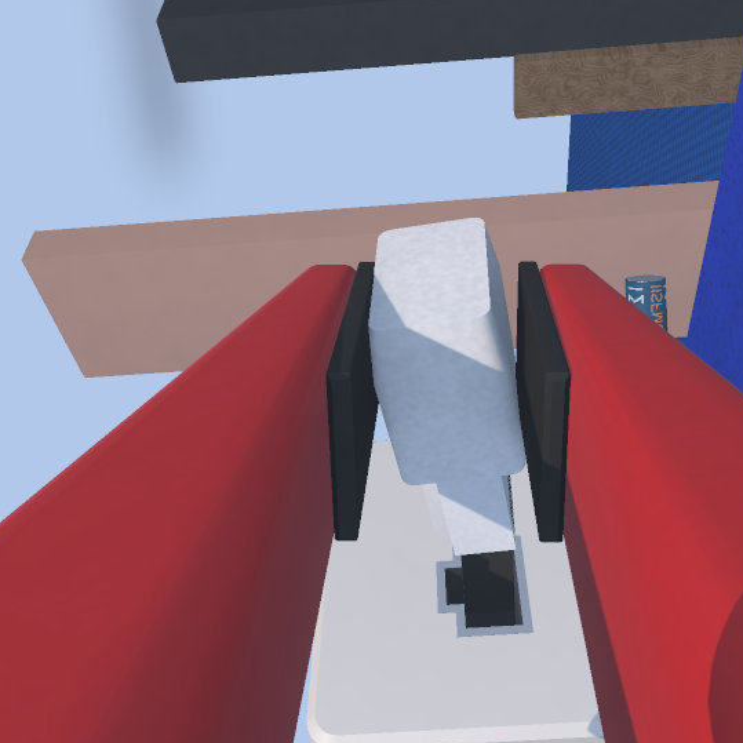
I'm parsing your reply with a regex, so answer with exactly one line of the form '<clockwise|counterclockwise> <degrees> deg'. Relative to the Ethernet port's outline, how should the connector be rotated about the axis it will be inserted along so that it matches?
counterclockwise 2 deg
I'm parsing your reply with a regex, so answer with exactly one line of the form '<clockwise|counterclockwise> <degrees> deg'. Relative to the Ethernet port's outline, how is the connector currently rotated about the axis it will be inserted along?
clockwise 2 deg
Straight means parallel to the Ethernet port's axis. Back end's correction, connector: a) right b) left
a
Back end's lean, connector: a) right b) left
b
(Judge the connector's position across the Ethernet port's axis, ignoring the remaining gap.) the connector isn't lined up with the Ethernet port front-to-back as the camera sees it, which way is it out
forward, toward the camera
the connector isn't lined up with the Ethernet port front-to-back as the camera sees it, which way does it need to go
back, away from the camera
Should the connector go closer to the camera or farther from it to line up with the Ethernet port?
Farther
